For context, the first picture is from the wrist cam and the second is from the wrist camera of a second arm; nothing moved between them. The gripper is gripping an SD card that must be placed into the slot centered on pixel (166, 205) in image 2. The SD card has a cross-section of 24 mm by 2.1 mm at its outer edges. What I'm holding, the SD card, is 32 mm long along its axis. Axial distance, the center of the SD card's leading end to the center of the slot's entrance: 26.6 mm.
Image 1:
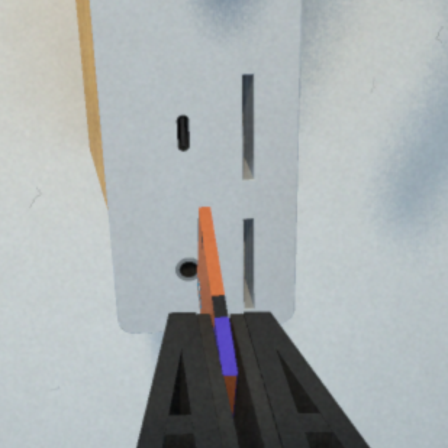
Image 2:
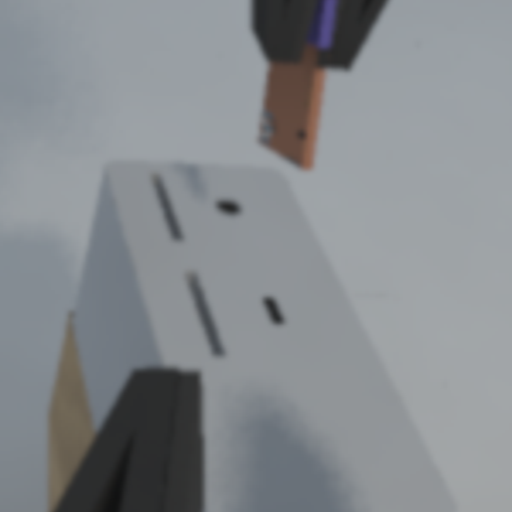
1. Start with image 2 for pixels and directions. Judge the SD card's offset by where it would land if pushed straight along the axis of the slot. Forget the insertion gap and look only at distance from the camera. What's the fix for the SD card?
Move it away from the camera.

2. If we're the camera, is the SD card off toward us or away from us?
toward us

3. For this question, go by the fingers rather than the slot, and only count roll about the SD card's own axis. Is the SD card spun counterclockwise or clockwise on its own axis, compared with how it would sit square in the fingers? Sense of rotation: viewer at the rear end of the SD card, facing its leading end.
counterclockwise

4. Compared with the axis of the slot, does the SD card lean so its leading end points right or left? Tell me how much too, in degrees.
right, 7.2°

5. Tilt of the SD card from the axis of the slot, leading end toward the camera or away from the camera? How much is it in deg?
toward, 19.0°

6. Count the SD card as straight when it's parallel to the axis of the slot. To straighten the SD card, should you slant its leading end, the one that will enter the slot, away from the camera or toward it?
away
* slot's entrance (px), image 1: [248, 265]
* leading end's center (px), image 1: [203, 249]
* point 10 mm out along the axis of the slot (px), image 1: [257, 290]
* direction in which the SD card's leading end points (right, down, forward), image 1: [-0.03, -0.66, 0.75]
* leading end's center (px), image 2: [283, 156]
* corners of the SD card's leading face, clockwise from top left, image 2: [257, 143], [267, 143], [312, 171], [302, 170]
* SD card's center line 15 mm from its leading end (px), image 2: [294, 78]
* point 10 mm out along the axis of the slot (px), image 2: [175, 165]
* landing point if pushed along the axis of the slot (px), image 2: [251, 268]
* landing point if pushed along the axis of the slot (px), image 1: [189, 186]
